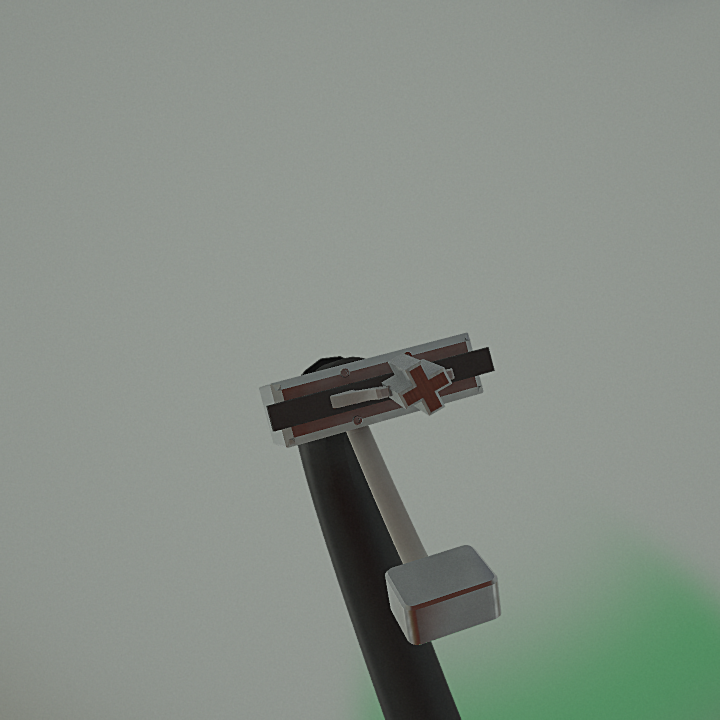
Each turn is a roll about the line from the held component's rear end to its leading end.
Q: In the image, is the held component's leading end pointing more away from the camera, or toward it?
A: toward
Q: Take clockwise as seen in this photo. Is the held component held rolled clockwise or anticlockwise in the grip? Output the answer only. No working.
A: anticlockwise
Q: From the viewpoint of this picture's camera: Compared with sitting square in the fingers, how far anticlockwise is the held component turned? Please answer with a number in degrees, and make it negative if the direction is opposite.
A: 16
